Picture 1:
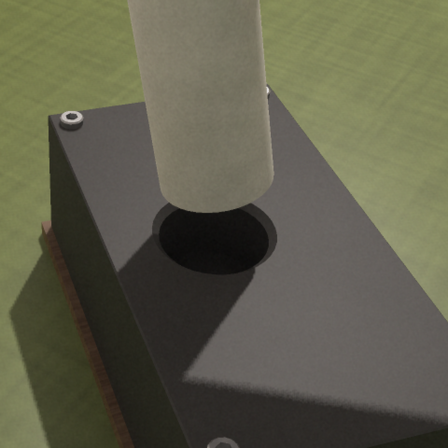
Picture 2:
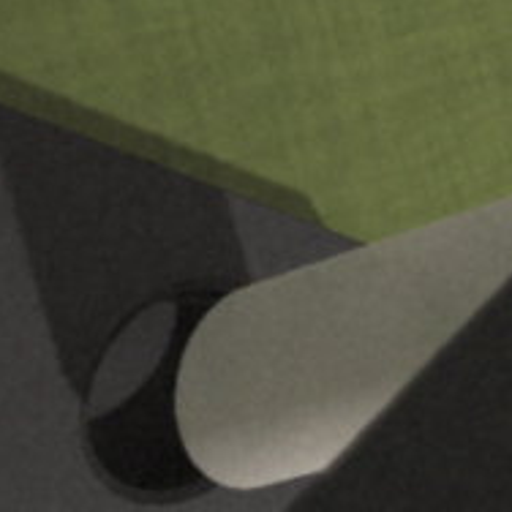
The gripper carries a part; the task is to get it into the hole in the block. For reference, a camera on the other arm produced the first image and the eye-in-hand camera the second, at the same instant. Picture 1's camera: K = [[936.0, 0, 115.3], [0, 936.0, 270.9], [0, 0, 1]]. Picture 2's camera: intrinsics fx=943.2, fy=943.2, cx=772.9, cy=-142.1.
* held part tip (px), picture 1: (216, 179)
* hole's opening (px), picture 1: (214, 231)
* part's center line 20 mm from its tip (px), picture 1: (206, 104)
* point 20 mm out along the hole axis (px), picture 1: (222, 165)
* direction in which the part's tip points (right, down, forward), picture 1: [0.17, 0.77, 0.62]
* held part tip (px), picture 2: (261, 380)
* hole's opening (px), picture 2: (193, 384)
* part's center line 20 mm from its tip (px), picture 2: (366, 348)
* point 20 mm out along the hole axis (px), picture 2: (268, 375)
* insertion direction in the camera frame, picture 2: [-0.82, 0.33, 0.47]
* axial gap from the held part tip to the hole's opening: 14.4 mm
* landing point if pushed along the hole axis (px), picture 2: (207, 387)
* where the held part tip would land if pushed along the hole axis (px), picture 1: (210, 225)
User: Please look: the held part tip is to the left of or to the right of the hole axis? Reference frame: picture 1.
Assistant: left
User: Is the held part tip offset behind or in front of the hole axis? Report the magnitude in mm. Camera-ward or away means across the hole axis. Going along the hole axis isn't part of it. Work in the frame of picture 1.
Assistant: 2.1 mm behind
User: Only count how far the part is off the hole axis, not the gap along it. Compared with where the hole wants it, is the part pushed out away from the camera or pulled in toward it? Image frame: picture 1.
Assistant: Pushed out
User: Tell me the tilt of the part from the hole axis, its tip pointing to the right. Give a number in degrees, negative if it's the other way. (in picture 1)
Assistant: 12
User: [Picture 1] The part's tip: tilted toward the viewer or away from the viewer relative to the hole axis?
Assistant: toward
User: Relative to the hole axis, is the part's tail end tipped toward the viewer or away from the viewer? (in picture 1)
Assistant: away
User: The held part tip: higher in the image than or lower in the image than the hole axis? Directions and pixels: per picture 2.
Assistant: lower
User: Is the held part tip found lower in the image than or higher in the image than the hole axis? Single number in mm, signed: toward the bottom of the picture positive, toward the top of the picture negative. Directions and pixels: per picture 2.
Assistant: 0.6
